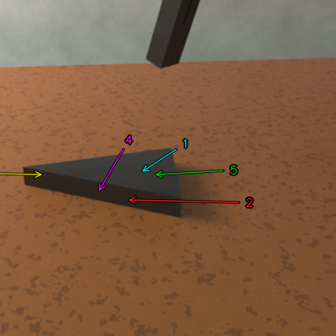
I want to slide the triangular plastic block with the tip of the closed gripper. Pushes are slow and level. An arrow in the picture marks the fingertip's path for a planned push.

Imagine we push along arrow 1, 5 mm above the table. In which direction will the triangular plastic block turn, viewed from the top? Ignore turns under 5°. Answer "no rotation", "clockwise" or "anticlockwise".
clockwise
